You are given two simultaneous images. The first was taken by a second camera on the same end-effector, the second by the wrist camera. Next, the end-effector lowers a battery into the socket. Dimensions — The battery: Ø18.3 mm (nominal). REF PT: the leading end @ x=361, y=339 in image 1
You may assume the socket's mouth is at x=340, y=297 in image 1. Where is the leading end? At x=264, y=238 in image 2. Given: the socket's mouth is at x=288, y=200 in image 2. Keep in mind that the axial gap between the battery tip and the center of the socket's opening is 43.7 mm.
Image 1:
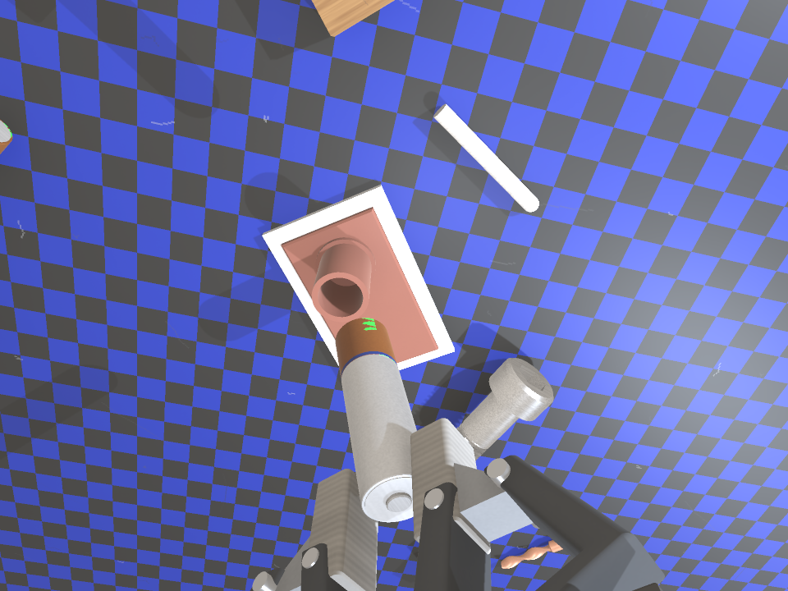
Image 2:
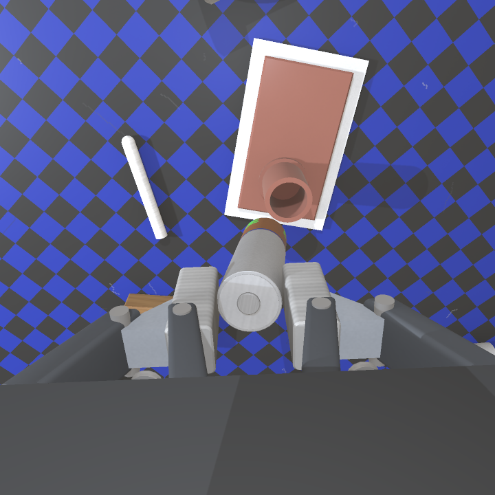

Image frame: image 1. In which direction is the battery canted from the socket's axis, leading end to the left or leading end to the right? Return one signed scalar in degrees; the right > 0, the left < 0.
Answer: -11.2
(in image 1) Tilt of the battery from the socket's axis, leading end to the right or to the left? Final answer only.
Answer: Left
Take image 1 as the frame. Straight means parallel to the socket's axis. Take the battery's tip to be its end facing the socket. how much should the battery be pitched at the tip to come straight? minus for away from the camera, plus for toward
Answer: -2.2°
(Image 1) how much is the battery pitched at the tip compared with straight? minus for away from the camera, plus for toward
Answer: +2.2°
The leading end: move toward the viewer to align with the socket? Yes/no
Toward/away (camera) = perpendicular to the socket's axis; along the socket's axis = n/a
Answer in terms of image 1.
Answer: No
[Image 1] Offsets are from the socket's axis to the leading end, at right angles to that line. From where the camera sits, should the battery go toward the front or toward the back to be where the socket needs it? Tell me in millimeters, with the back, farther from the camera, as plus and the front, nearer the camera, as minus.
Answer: +10 mm
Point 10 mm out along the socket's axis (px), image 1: x=338, y=310
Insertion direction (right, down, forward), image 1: [0.00, -0.49, 0.87]
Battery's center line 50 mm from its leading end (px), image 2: x=253, y=282
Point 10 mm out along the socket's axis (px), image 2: x=290, y=207
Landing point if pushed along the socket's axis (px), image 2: x=260, y=202
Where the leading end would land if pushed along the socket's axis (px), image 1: x=367, y=279
